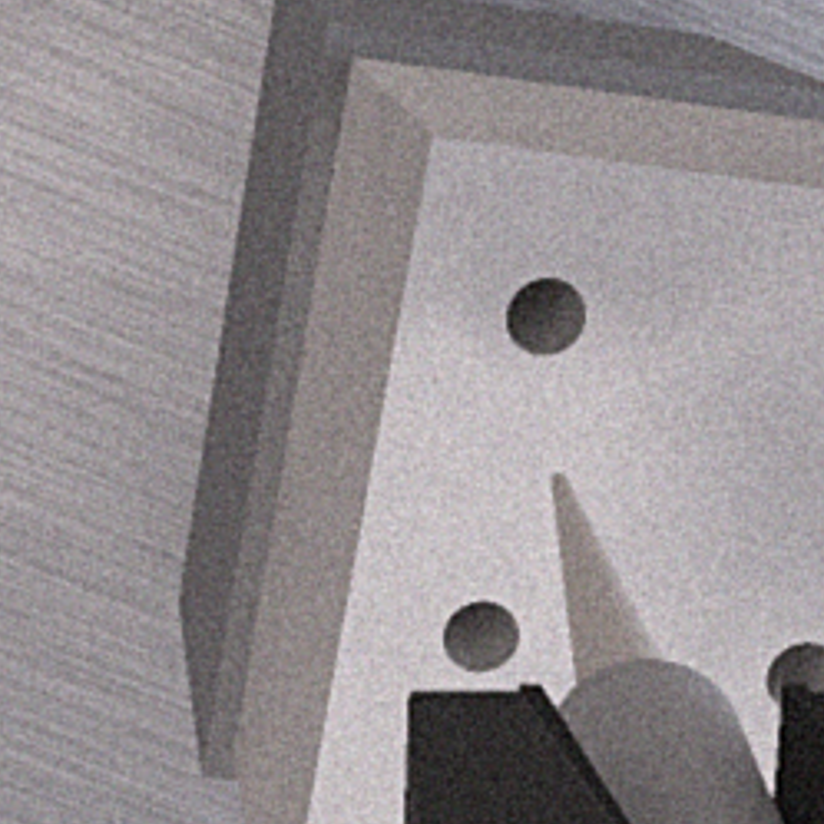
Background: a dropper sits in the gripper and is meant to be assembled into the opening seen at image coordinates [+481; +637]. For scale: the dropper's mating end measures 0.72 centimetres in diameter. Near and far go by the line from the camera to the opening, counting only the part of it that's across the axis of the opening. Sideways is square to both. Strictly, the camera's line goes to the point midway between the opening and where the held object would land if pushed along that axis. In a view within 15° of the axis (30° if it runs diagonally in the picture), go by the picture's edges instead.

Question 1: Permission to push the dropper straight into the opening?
No. Swing the dropper's rear end 5.9° to the right, pivoting on its tip. Move the dropper 13 mm to the left and 21 mm away from the viewer. Then guide it straight in.
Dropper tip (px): [559, 480]
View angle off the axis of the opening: 23.3°
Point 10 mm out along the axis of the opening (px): [499, 675]
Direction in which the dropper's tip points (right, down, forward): [0.10, -0.33, 0.94]
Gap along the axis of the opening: 28 mm
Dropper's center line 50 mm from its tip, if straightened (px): [723, 716]
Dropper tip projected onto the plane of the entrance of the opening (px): [498, 393]
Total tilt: 6.0°
